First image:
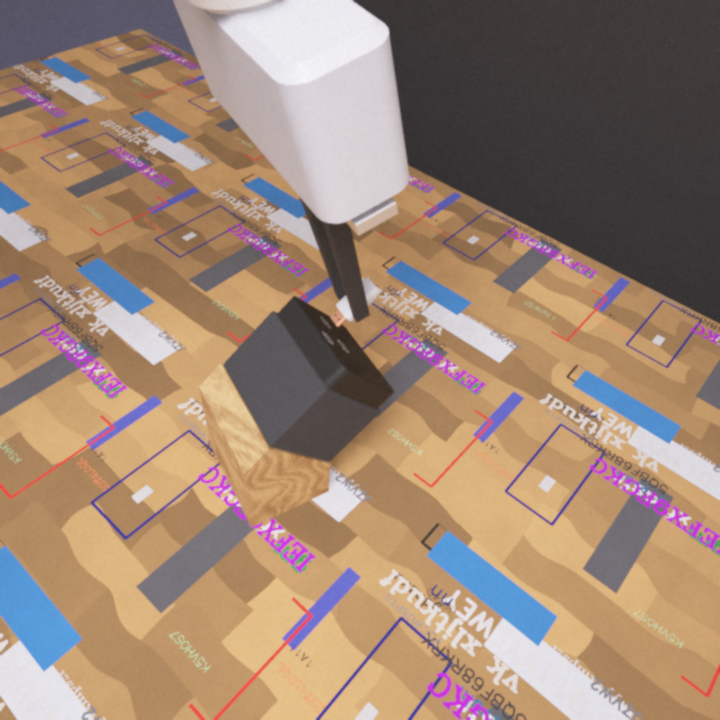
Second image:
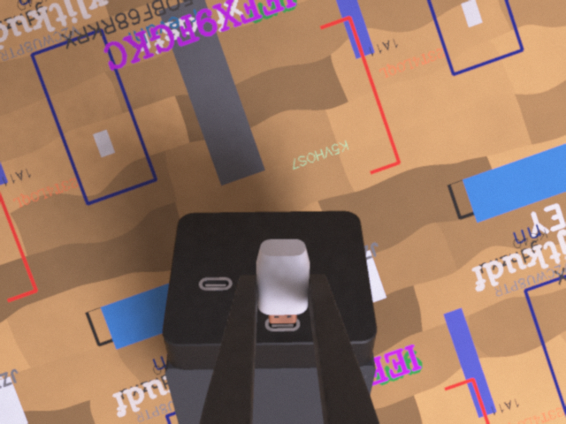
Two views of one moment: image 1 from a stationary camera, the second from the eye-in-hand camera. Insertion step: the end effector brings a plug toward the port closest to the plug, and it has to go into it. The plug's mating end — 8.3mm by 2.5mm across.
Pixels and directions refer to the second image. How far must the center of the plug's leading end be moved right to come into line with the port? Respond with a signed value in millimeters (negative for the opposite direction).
0
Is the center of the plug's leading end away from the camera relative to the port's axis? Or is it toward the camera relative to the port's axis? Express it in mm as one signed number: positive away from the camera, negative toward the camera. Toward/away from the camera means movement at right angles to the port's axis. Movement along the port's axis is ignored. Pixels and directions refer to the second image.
-5
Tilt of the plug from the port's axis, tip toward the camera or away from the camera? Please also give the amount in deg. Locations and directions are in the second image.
Toward, 4 deg
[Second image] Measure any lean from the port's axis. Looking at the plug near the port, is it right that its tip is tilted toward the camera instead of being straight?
Yes
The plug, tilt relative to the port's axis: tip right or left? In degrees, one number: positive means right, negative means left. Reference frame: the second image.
0
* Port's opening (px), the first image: [327, 337]
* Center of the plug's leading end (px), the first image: [334, 322]
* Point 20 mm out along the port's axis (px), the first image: [351, 312]
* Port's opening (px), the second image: [282, 324]
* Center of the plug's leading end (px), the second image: [282, 320]
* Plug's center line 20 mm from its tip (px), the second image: [282, 274]
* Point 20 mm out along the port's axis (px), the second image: [282, 285]
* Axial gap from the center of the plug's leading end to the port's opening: 10 mm
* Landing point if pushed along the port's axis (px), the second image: [282, 338]
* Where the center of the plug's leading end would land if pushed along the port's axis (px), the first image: [322, 334]
